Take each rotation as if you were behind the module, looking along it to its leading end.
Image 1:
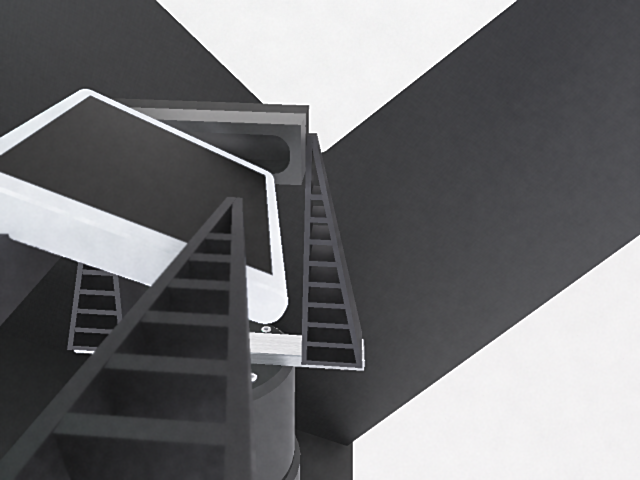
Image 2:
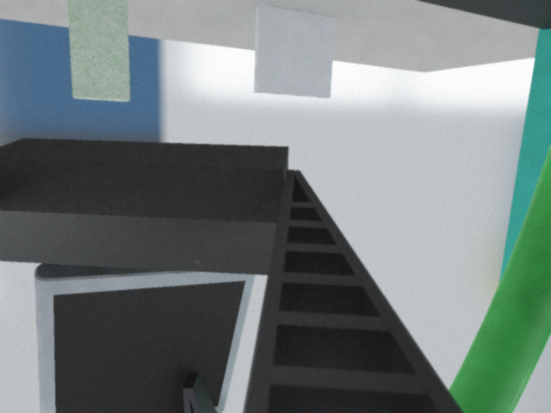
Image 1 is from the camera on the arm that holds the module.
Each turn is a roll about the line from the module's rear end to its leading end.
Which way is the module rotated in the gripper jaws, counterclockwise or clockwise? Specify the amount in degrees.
28° clockwise
